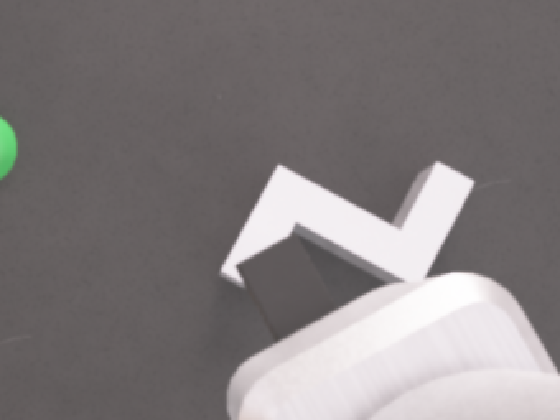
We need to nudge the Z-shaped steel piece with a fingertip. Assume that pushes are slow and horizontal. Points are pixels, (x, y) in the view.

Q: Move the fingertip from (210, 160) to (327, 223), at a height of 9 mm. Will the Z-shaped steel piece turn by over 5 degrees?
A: No.
